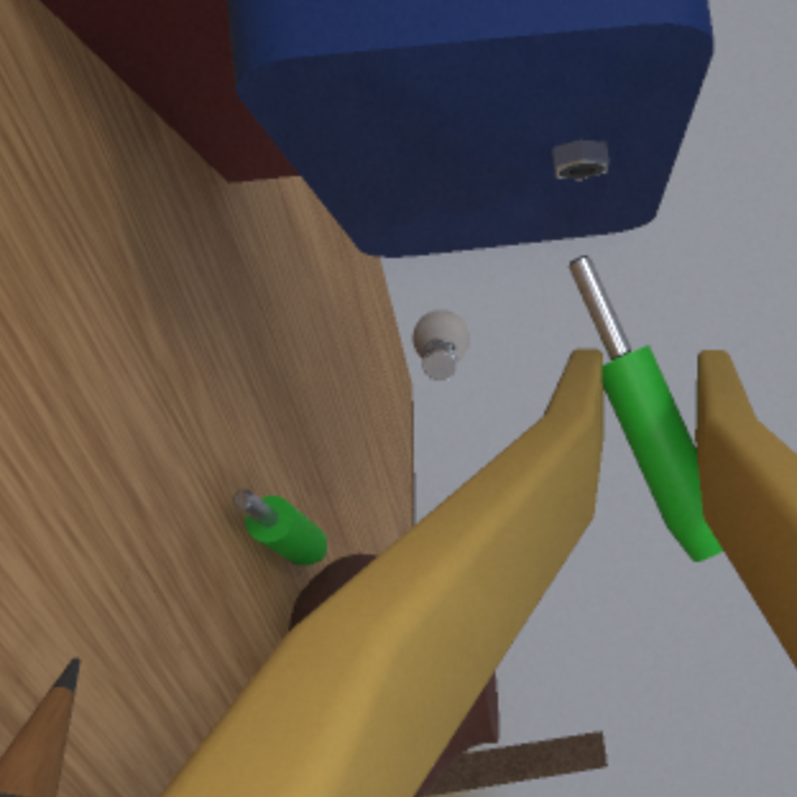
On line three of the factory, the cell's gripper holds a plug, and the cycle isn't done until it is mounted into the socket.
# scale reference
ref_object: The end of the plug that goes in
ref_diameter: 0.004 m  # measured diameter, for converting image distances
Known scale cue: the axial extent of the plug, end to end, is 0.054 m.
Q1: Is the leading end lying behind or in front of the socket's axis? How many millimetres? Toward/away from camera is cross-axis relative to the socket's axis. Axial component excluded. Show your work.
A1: Leading end at x=577, y=258, socket at x=582, y=171
Gap along the axis ≈ 16.0 mm
Pushed straight in, it lands at x=565, y=166
Its miss has a component of 7.1 px toward the viewer
Scale that way ≈ 1.87 px/mm
Offset = 7.1 / 1.87 = 3.8 mm
=> 3.8 mm in front
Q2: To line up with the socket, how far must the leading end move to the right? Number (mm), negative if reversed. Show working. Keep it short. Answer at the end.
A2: Leading end at x=577, y=258, socket at x=582, y=171
Gap along the axis ≈ 16.0 mm
Pushed straight in, it lands at x=565, y=166
Its miss has a component of 15.8 px to the left
Scale that way ≈ 5.9 px/mm
Offset = 15.8 / 5.9 = 2.7 mm
=> 2.7
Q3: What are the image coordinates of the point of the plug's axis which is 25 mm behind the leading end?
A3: x=639, y=396
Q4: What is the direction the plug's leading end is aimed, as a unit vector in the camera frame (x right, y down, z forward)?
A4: [-0.41, -0.91, 0.02]
